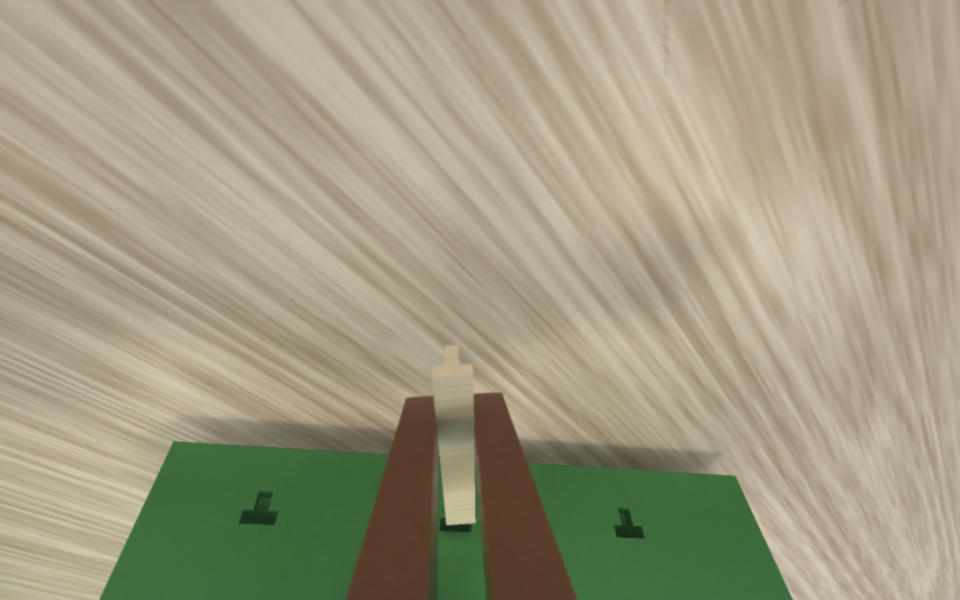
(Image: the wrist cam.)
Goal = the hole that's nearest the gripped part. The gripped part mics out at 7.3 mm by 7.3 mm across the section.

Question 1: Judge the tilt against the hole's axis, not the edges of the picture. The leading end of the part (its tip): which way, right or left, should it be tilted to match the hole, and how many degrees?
Left, 11°
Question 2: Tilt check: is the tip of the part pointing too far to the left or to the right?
right
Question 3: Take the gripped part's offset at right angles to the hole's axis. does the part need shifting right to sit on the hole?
no
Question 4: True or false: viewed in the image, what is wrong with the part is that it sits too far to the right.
True
